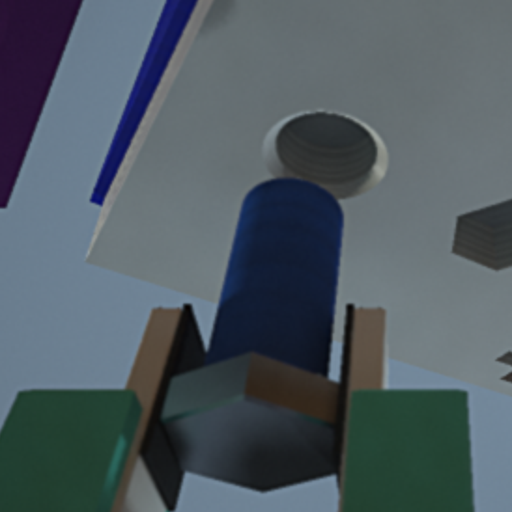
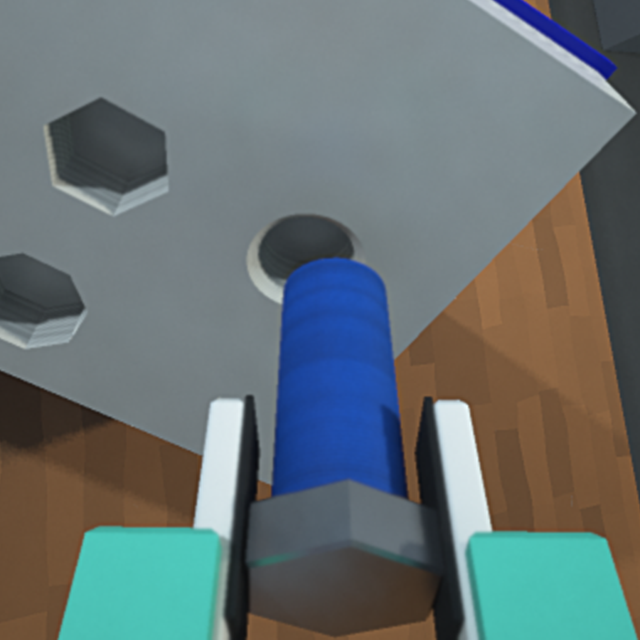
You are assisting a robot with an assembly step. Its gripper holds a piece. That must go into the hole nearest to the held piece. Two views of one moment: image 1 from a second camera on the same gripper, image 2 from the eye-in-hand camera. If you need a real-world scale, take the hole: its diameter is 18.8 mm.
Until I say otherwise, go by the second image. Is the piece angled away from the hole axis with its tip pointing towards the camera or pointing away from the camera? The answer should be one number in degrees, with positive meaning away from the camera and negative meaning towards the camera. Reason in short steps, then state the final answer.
If it were straight, the piece would be seen about 41° from end-on
It's seen about 48° from end-on
Its rear end leans 48 - 41 = 7° away from the camera, so its tip points towards the camera
So: -7
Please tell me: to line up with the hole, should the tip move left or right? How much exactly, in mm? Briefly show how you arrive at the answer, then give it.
Tip at (334, 295), hole at (306, 263)
Gap along the axis ≈ 11.9 mm
Pushed straight in, it lands at (333, 252)
Its miss has a component of 27.1 px right
Scale that way ≈ 5.25 px/mm
Offset = 27.1 / 5.25 = 5.2 mm
So: left, 5.2 mm
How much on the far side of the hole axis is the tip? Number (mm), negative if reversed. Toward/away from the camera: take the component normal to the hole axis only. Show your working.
The second image: tip at (334, 295), hole at (306, 263)
The first image: tip at (292, 217), hole at (325, 158)
Let g be the gap along the axis, d the offset away from the second image's camera, and s the offset to the right in the second image
s ≈ 5.2 mm
In the second image it looks 5.3 mm out along the axis: 0.62 g + 0.78 d - 0.02 s = 5.3
In the first image it looks 10.8 mm out along the axis: 0.72 g - 0.69 d + 0.12 s = 10.8
Solving: g = 11.8 mm, d = -2.4 mm
So: -2.4
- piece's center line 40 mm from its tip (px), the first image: (260, 411)
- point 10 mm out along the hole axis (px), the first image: (321, 199)
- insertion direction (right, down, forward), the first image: [0.00, -0.82, 0.57]
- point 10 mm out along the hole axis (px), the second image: (305, 298)
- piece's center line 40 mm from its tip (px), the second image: (340, 539)
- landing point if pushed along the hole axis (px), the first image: (299, 167)
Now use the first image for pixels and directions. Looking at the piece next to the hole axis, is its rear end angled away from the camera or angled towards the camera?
towards
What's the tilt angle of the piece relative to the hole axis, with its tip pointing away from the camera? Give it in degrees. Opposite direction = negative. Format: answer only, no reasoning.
7
